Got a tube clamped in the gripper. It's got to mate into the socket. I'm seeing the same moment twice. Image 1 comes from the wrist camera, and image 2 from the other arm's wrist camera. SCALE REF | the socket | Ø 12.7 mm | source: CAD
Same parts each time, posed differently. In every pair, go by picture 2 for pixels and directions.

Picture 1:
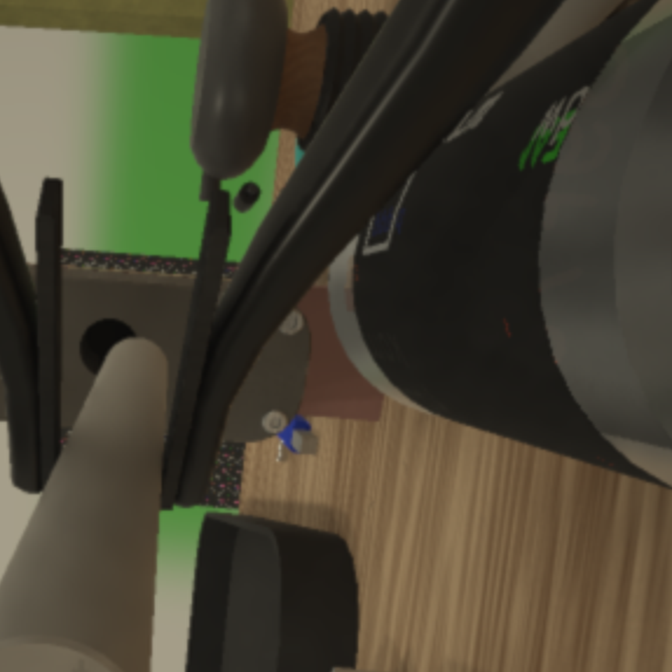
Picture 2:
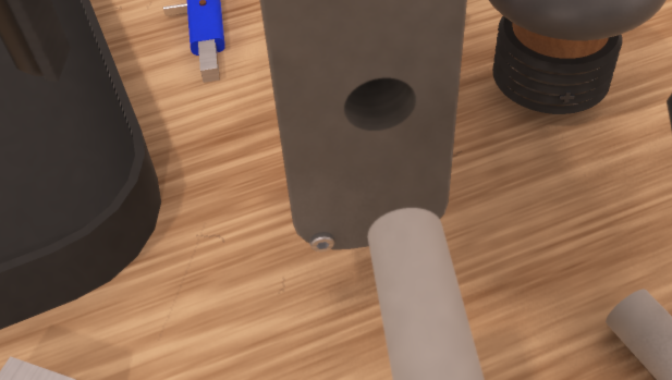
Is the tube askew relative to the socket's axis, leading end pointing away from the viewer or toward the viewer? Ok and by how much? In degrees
Away, 3°
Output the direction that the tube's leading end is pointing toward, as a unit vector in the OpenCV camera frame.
[-0.10, -0.67, 0.74]

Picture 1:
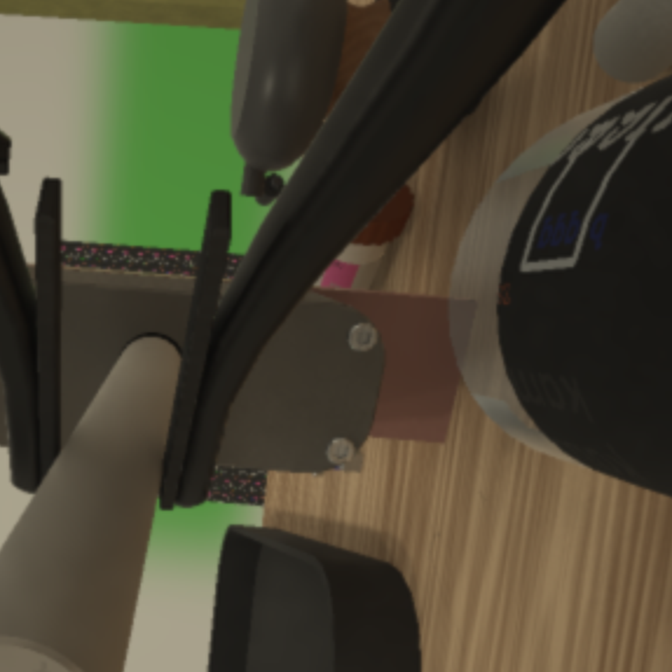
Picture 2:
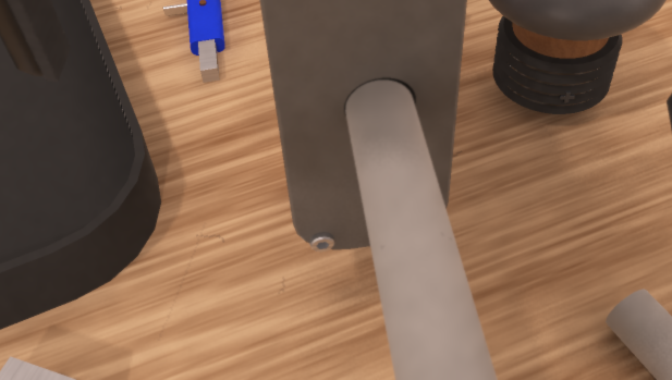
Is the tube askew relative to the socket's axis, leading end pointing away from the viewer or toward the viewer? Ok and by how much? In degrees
Away, 5°
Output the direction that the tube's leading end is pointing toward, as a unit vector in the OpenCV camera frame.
[-0.09, -0.64, 0.76]

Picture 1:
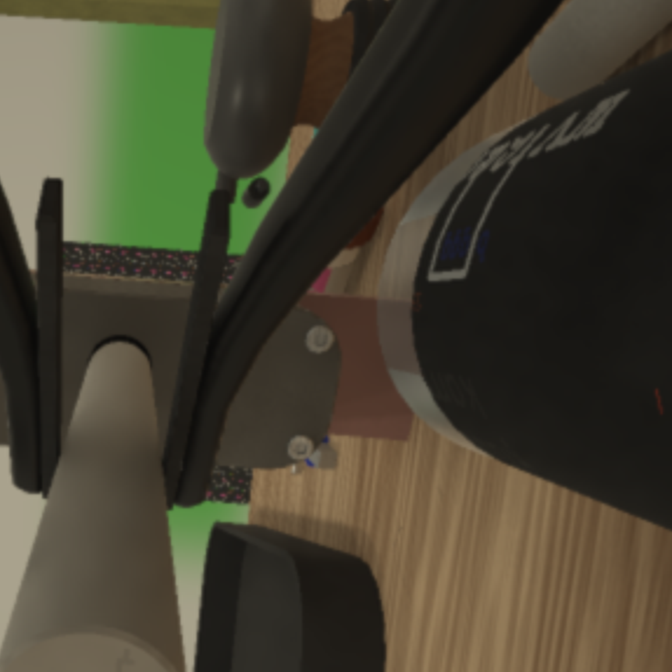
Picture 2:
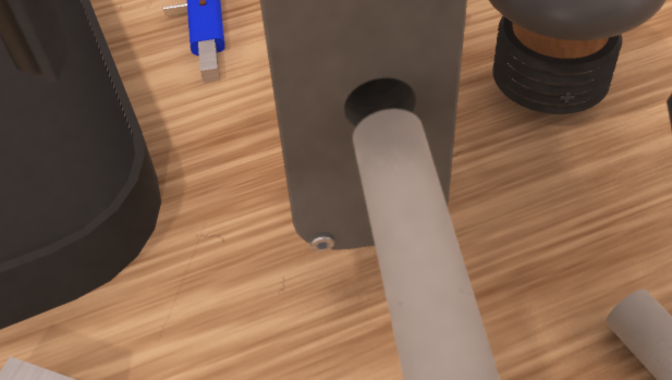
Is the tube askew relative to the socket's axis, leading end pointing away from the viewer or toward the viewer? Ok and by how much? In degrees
0°
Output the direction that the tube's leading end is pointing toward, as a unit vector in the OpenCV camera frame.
[-0.12, -0.70, 0.70]
